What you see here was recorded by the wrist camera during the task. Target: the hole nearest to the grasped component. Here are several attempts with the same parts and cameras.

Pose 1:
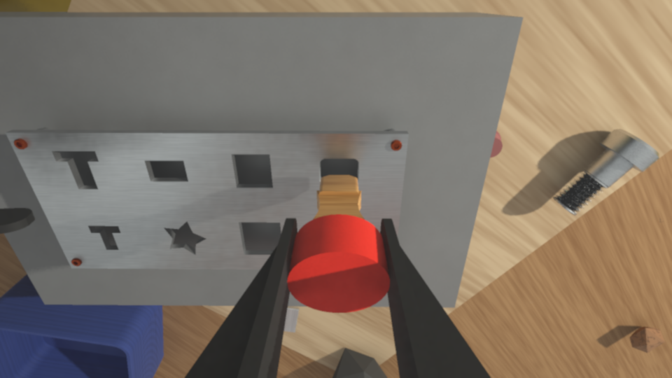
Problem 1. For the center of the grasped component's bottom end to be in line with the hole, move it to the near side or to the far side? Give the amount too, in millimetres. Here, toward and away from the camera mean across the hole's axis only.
0.0 mm
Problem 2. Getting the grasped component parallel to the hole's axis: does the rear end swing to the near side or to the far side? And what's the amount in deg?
0.0 deg
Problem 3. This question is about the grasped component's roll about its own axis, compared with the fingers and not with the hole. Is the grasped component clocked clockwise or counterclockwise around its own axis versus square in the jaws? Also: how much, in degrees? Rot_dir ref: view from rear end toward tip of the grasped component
0.0 deg

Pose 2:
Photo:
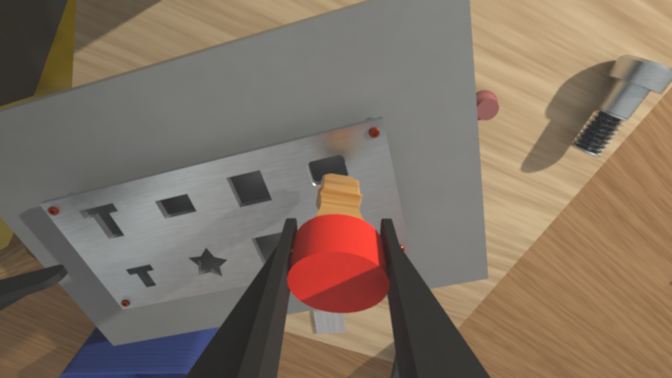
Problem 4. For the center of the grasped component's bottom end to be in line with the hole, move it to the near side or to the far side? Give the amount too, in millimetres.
Far side, 2.1 mm
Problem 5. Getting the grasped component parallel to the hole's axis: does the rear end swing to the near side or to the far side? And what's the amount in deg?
0.0 deg
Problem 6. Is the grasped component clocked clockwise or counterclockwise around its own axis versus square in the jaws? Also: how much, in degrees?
Clockwise, 9.8 deg

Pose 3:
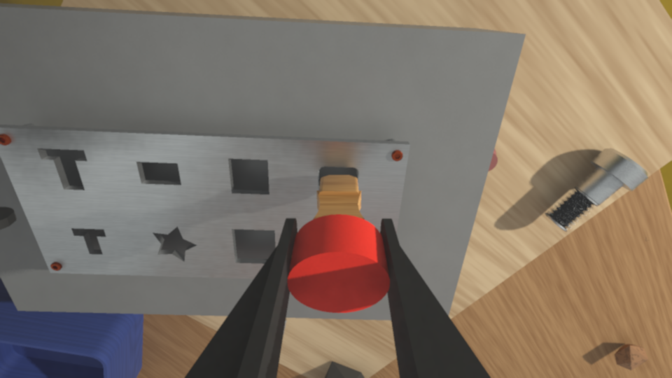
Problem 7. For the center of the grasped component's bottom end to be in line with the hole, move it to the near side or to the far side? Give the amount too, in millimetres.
Far side, 2.1 mm
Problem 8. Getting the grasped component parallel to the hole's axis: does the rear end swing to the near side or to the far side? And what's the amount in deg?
Near side, 1.6 deg
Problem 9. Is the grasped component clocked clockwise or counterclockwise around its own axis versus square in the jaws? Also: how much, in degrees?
0.0 deg
